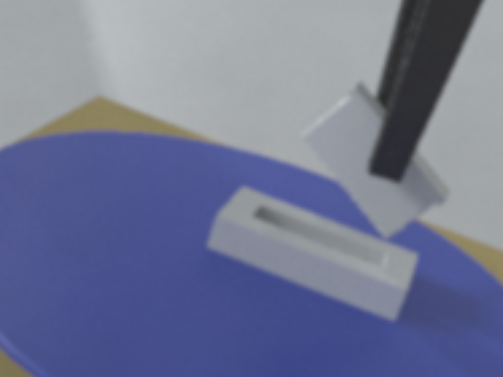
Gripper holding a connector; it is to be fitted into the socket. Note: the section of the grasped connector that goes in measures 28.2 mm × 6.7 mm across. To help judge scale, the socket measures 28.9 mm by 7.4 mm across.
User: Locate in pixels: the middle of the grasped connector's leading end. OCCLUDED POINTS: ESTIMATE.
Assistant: x=347, y=184
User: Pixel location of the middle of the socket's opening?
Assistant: x=320, y=236
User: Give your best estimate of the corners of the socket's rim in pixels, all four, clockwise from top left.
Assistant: x=260, y=204, x=389, y=254, x=384, y=268, x=251, y=216
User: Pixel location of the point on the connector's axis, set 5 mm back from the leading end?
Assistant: x=365, y=170
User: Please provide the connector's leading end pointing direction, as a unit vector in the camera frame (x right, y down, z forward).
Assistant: [-0.70, 0.61, 0.38]
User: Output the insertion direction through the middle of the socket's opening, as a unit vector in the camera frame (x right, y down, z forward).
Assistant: [-0.27, 0.91, 0.30]
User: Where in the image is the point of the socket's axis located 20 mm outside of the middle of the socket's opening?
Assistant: x=352, y=148
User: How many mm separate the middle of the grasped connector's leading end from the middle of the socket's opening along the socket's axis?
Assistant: 9.2 mm
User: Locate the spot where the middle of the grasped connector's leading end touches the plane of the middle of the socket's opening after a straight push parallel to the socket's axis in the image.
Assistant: x=333, y=222
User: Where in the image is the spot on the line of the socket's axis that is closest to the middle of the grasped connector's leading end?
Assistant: x=335, y=196
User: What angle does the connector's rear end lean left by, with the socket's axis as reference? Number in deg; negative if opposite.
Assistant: -31
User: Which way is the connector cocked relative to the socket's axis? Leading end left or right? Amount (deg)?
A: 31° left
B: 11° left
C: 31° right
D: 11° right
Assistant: A
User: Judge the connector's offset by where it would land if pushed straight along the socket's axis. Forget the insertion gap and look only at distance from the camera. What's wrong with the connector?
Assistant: Too far from the camera.
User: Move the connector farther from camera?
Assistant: No
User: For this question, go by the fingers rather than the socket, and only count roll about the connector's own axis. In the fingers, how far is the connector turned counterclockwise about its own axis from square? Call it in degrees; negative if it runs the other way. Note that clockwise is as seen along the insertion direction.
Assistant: -14
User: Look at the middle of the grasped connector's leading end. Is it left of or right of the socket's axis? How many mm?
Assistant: Right, 1.5 mm
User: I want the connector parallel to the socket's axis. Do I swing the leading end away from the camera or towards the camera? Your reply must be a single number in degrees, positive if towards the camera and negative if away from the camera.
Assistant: +2
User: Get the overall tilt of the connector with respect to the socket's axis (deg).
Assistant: 31°
